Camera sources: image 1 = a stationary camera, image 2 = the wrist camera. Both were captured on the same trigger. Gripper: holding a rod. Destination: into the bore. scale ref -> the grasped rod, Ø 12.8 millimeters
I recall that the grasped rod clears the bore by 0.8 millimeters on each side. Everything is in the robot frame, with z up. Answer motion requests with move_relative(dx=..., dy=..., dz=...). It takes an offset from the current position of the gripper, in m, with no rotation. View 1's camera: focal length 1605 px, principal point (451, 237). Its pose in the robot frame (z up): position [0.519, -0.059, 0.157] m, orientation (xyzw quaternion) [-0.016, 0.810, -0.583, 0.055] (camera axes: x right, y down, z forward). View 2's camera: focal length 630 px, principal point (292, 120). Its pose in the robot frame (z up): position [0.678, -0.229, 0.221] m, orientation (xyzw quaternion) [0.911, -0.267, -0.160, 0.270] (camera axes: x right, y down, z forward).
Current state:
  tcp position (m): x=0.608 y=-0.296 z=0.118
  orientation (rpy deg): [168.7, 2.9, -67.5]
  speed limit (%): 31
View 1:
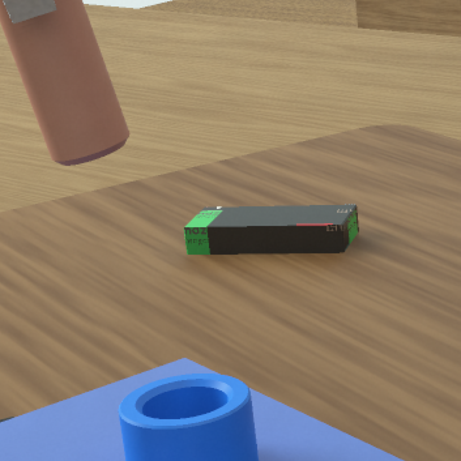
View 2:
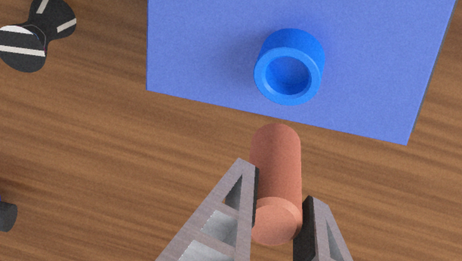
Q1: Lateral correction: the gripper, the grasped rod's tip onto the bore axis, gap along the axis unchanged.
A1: move_relative(dx=-0.008, dy=-0.004, dz=0.000)
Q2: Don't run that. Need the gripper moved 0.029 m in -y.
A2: move_relative(dx=0.000, dy=-0.029, dz=0.000)
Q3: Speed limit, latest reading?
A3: 31%
